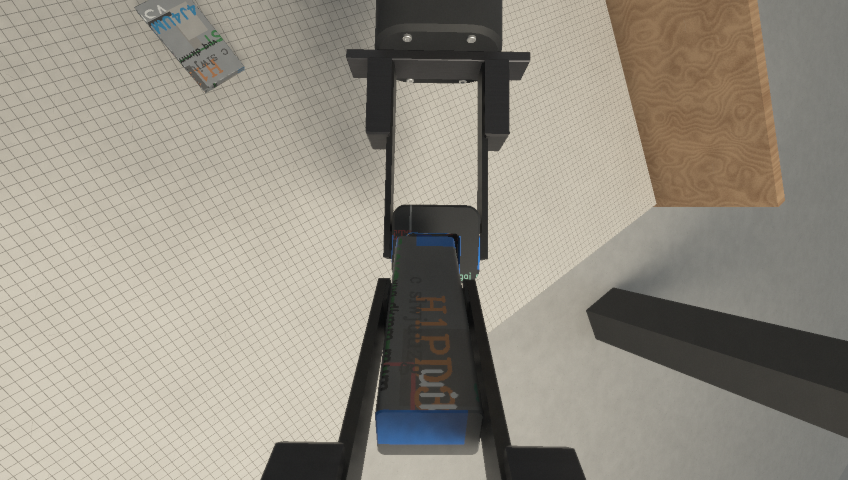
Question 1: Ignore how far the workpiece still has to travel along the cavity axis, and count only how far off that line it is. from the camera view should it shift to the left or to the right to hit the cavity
to the right
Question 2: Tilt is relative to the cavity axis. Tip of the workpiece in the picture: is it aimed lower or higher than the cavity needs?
higher
